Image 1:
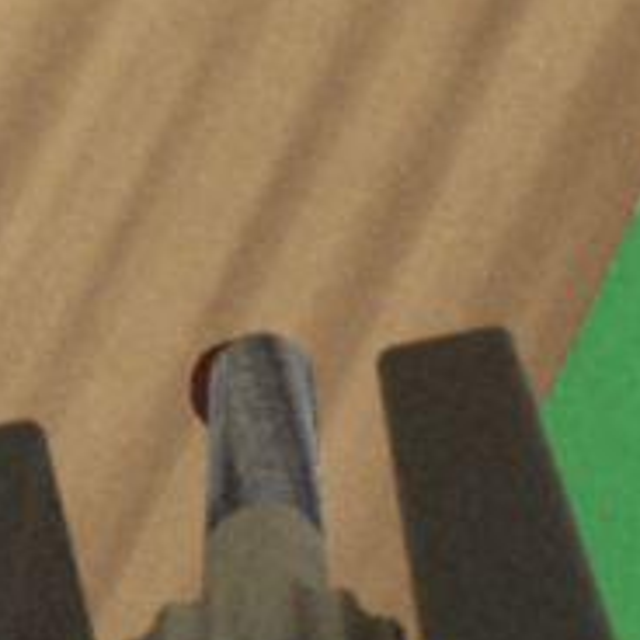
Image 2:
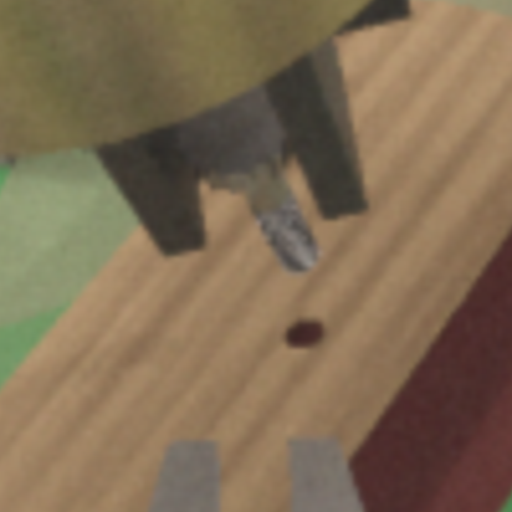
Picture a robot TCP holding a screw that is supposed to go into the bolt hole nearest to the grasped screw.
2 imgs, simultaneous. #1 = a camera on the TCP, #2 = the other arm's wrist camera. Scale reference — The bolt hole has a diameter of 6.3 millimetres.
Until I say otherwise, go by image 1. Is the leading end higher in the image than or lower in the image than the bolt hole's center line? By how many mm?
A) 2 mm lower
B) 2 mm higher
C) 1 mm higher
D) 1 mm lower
B
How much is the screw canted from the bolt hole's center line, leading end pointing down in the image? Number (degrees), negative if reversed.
-18.8
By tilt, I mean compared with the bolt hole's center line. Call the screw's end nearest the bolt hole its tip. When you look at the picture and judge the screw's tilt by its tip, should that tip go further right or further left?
The tip should go further right.
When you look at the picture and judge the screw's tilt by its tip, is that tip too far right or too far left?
The tip is too far left.
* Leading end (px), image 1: [261, 378]
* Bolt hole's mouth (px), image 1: [236, 391]
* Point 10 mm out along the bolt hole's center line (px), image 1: [227, 408]
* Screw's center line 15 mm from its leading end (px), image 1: [264, 505]
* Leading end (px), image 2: [298, 255]
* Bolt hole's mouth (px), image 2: [302, 327]
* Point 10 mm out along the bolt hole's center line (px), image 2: [286, 280]
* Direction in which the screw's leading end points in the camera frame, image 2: [0.19, 0.40, 0.90]
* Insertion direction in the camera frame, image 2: [0.21, 0.67, 0.71]
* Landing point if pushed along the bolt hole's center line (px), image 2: [318, 315]
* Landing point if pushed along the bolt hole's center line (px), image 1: [269, 360]
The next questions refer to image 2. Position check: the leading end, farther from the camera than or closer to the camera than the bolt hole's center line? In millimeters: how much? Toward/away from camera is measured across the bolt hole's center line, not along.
1 mm farther
